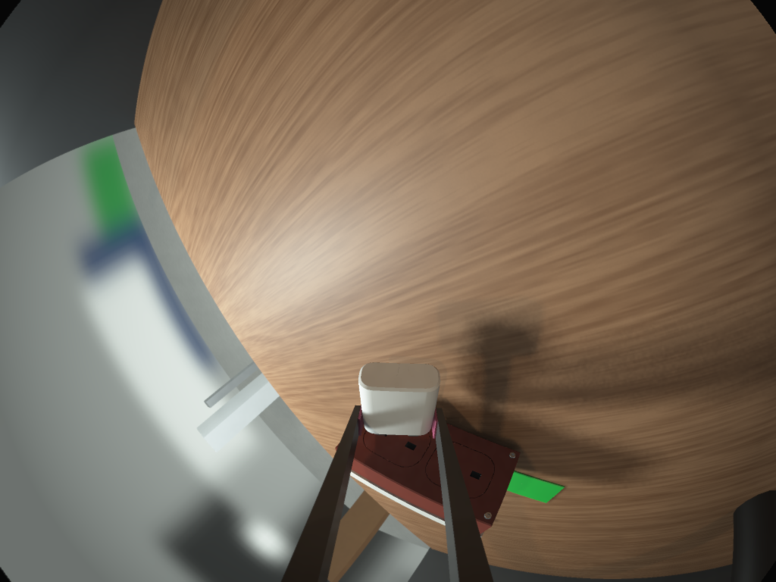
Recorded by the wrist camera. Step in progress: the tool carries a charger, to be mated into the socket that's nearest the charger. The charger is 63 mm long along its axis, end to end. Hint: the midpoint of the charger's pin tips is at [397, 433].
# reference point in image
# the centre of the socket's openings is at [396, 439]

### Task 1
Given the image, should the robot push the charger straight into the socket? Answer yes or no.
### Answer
No. Turn the charger 29° clockwise, as seen from its rear end. Then push it straight in.
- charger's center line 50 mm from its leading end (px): [399, 390]
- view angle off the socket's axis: 28°
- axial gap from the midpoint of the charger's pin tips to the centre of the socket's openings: 7.5 mm
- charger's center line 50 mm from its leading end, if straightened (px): [399, 390]
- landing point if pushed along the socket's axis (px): [397, 438]
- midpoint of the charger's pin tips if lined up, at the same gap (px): [397, 434]
